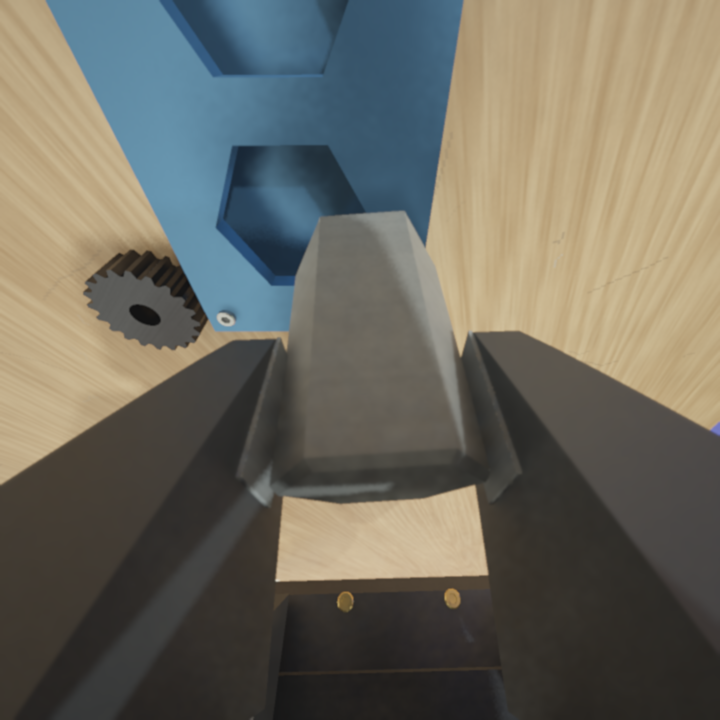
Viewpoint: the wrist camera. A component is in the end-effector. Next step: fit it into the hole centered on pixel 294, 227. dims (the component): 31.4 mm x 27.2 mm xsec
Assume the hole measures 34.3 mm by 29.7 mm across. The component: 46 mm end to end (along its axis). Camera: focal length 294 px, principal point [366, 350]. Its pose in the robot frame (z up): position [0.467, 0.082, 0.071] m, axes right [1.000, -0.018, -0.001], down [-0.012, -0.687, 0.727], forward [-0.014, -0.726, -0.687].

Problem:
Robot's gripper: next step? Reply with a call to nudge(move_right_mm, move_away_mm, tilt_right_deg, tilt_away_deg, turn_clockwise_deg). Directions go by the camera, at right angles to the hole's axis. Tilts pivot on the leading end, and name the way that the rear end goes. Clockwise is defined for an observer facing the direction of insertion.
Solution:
nudge(-16.5, -3.8, -5, -8, 3)
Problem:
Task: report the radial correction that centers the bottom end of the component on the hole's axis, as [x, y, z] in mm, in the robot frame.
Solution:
[-15.0, 8.0, 0.0]
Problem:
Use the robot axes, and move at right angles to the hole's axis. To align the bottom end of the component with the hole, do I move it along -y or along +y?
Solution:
+y
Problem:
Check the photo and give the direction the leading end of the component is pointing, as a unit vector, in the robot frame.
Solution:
[-0.05, 0.15, -0.99]
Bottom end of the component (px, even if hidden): [365, 267]
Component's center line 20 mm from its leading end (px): [370, 338]
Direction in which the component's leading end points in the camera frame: [-0.05, -0.82, 0.57]
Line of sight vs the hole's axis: 27°
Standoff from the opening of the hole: 0.0033 m
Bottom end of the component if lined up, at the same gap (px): [292, 234]
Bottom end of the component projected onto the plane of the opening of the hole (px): [365, 260]
